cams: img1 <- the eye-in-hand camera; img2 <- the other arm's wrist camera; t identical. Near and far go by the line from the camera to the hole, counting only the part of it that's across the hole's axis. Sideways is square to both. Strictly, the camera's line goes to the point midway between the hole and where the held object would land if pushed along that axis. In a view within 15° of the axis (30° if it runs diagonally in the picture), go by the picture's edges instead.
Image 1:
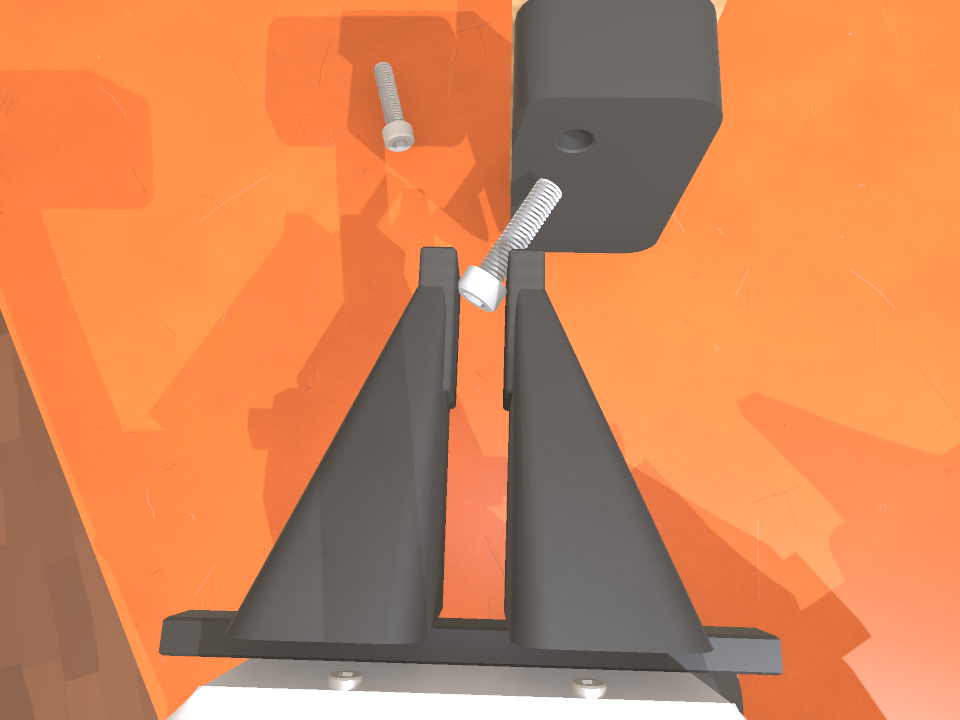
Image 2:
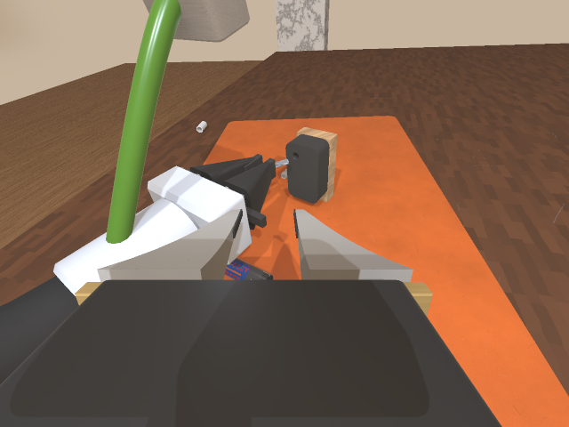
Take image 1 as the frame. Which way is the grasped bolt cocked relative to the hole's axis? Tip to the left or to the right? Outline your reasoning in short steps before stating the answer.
Tip at (550, 187)
20 mm back along its center line: (496, 266)
If it were straight, that would be at (549, 280)
The difference has a component of 53.2 px to the left
At about 5.08 px/mm, that's 53.2 / 5.08 = 10.5 mm
Its tail end leans asin(10.5 / 20) = 32° that way, so its tip points to the right
Answer: Right
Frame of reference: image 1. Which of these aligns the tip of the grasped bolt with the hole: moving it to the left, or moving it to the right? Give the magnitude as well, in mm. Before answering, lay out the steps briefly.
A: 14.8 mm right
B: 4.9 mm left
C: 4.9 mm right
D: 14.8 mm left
Tip at (550, 187), hole at (574, 141)
Gap along the axis ≈ 8.5 mm
Pushed straight in, it lands at (550, 150)
Its miss has a component of 24.3 px to the left
Scale that way ≈ 4.96 px/mm
Offset = 24.3 / 4.96 = 4.9 mm
Answer: C
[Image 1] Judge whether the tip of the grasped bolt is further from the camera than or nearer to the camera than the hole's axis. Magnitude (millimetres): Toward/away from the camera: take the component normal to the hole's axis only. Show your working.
Image 1: tip at (550, 187), hole at (574, 141)
Image 2: tip at (287, 161), hole at (295, 156)
Let g be the gap along the axis, d the offset away from image 1's camera, and s the offset to the right in image 1
s ≈ -4.9 mm
In image 1 it looks 8.6 mm out along the axis: 0.84 g + 0.54 d + 0.01 s = 8.6
In image 2 it looks -1.0 mm across the axis (down is positive): 0.78 d + 0.63 s = -1.0
Solving: g = 8.6 mm, d = 2.7 mm
Answer: Further, 2.7 mm
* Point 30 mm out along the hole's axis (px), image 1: (575, 282)
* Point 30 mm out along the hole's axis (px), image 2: (278, 169)
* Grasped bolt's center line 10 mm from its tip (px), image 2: (278, 164)
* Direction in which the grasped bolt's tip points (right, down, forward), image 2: [0.92, -0.33, 0.23]
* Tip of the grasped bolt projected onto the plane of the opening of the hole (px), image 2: (292, 157)
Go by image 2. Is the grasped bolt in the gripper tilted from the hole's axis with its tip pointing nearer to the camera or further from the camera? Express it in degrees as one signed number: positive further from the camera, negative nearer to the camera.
-25
